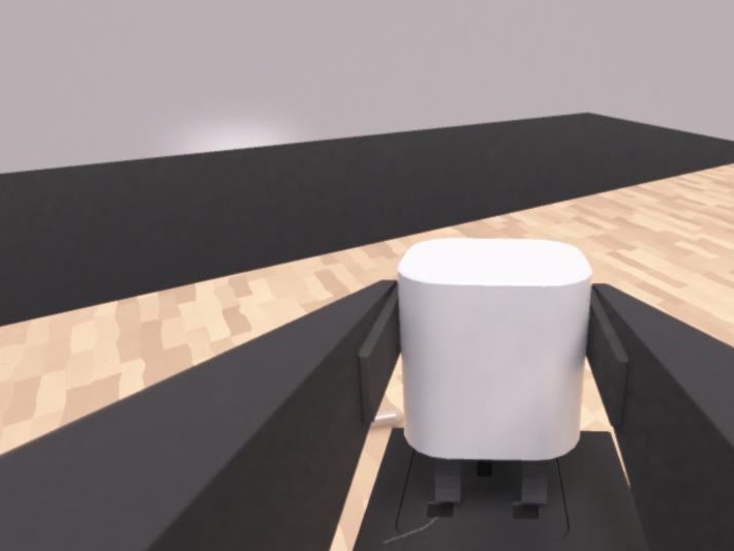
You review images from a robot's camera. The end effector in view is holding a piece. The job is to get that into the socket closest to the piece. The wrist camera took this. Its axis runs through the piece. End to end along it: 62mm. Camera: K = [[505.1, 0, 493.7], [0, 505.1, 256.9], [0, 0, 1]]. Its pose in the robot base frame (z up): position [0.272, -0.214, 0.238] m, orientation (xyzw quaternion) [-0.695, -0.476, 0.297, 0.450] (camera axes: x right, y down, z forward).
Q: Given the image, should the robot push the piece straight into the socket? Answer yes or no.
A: No. Move the piece 2.0 mm to the left and 1.4 mm nearer to the camera. Then slide it straight in.
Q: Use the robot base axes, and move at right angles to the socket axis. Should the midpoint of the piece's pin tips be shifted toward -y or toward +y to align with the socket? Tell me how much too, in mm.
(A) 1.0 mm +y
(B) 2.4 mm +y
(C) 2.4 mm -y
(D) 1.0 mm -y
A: C
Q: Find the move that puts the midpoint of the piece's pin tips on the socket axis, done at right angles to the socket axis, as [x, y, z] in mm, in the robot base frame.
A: [0.6, -2.4, 0.2]
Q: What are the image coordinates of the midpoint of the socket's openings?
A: [484, 483]
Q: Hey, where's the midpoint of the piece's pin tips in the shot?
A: [491, 472]
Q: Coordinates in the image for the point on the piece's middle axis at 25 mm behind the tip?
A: [492, 393]
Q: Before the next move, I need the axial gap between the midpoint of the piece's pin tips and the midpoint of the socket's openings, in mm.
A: 2.5
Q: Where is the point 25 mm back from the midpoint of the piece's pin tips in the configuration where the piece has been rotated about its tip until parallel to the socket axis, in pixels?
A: [492, 393]
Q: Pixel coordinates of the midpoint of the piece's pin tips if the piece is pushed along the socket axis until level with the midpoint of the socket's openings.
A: [491, 480]
